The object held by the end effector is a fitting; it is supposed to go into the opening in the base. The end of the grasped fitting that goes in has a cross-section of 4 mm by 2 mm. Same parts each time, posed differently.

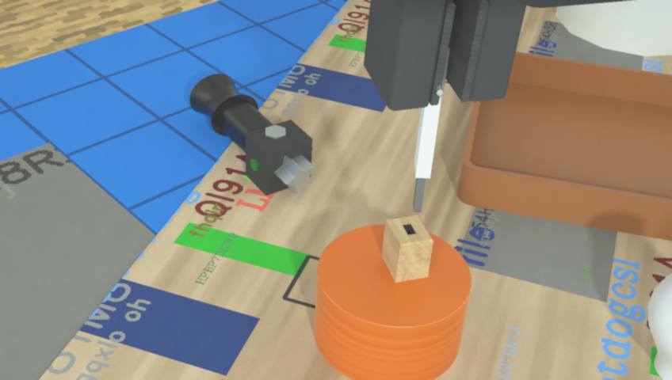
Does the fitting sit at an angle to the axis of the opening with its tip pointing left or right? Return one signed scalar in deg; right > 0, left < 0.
0
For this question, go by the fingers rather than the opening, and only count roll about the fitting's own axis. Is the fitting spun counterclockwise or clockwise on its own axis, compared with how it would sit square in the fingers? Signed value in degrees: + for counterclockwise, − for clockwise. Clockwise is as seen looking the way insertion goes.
-19
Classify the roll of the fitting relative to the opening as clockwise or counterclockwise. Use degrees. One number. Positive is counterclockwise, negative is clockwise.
-19
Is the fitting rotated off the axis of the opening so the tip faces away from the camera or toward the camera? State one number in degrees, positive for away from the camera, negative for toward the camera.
0
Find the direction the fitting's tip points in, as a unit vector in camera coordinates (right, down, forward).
[-0.05, 0.80, 0.59]
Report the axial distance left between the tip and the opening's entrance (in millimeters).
10.3

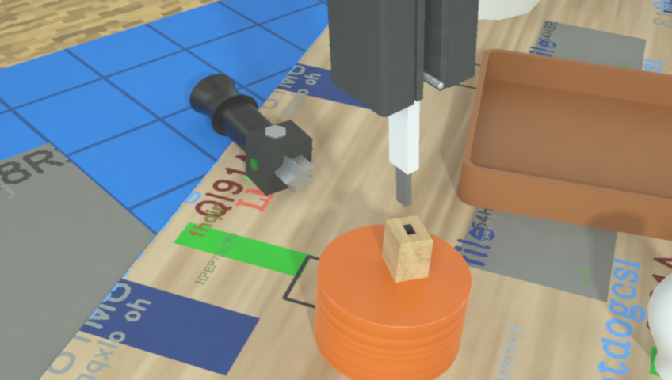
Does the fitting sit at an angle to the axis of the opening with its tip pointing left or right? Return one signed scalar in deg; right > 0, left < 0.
5
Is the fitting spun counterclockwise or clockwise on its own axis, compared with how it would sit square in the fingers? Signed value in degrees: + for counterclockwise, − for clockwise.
0
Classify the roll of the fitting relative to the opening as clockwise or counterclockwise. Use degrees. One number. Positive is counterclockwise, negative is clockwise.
19
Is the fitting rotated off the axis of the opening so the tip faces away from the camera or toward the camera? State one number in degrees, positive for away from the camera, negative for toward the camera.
3
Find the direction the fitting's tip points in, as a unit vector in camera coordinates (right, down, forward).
[0.05, 0.78, 0.62]
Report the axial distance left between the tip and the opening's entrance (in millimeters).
10.0

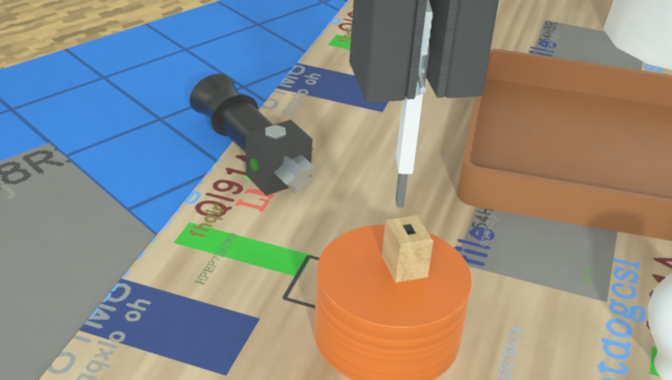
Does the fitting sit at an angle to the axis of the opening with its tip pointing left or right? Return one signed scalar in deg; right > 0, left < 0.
0
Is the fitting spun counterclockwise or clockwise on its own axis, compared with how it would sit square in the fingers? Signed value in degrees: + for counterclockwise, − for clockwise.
-9
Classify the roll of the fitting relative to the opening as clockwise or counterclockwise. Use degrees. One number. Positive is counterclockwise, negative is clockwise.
-15
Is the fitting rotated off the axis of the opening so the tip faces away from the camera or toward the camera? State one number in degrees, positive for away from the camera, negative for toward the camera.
0
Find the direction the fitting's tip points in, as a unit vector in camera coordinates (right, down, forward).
[-0.05, 0.80, 0.60]
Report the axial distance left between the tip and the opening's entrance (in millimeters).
8.2

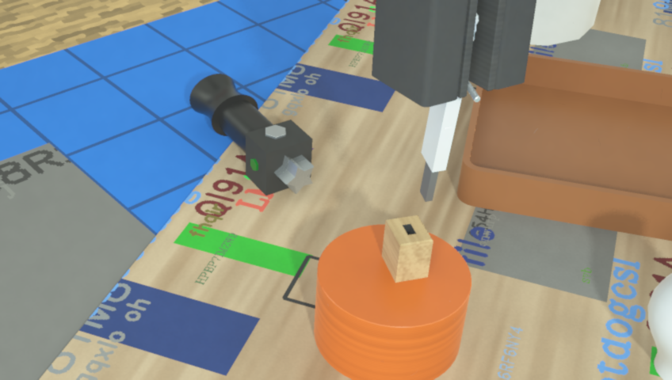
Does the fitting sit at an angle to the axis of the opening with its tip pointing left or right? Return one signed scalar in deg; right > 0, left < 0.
-3
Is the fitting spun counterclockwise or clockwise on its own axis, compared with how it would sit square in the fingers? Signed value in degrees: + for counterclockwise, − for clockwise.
-14
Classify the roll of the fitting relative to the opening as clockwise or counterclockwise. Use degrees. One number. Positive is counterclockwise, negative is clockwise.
1
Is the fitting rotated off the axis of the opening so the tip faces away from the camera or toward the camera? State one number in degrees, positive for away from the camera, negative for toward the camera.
8
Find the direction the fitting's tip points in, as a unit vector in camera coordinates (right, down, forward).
[-0.08, 0.71, 0.70]
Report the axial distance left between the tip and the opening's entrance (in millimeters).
15.2

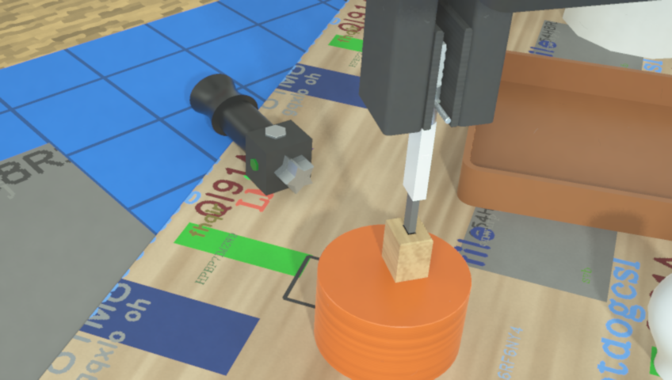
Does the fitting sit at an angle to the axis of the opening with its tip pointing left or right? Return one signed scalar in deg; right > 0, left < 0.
0
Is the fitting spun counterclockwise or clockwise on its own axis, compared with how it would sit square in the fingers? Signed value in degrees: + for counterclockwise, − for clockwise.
0
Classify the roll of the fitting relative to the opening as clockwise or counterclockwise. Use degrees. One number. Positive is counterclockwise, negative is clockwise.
0
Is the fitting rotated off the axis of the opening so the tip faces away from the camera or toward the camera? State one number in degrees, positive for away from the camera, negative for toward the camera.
0
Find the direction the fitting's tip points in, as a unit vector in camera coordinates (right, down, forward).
[-0.05, 0.80, 0.59]
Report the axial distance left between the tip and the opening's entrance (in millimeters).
0.3

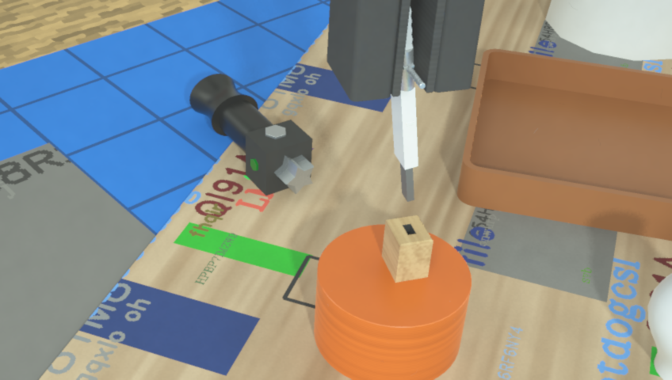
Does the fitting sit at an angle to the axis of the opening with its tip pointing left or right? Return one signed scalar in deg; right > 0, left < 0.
8
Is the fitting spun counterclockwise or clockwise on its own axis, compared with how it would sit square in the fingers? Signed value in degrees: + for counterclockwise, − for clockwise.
1
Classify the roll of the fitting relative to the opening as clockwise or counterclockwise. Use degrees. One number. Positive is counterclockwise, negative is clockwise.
1
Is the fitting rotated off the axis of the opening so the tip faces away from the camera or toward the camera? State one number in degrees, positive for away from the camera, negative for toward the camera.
4
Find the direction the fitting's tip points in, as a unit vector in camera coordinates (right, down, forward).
[0.09, 0.77, 0.63]
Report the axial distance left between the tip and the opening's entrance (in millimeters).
11.5

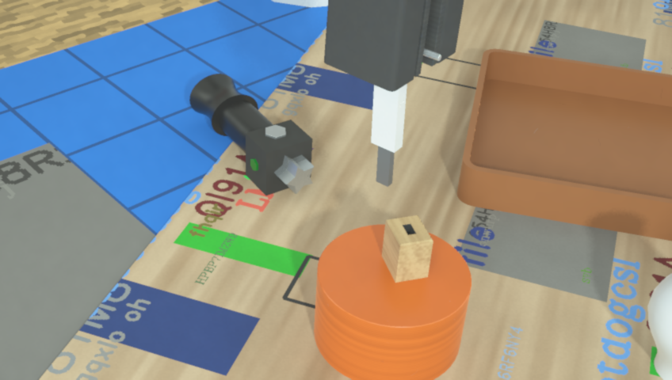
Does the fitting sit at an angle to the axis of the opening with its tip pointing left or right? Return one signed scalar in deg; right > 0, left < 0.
2
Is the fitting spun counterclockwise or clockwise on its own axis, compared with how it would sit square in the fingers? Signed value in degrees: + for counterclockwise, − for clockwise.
0
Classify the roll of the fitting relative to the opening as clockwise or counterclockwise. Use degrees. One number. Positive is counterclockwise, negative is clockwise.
36
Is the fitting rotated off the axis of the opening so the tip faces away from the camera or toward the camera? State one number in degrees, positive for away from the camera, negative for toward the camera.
1
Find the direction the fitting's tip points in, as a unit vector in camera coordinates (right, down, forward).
[-0.02, 0.80, 0.60]
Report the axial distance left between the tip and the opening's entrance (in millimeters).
11.5

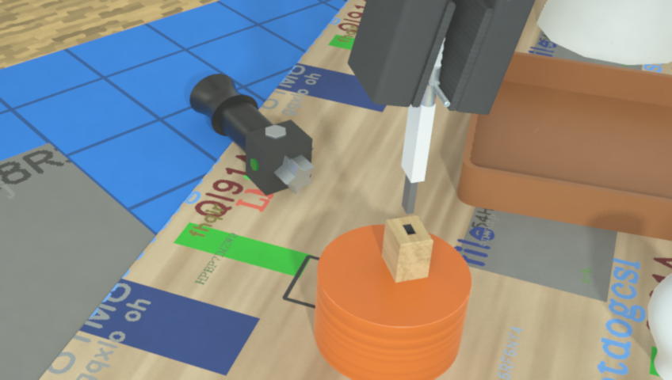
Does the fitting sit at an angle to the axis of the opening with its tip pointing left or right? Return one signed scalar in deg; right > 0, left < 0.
-1
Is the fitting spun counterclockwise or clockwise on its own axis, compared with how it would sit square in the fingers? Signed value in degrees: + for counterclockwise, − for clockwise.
1
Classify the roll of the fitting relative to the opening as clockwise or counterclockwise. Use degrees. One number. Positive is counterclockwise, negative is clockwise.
0
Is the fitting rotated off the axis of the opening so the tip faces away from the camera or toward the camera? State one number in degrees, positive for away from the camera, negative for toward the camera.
3
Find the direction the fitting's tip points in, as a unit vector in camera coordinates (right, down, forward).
[-0.06, 0.77, 0.63]
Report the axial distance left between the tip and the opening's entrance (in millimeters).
6.7
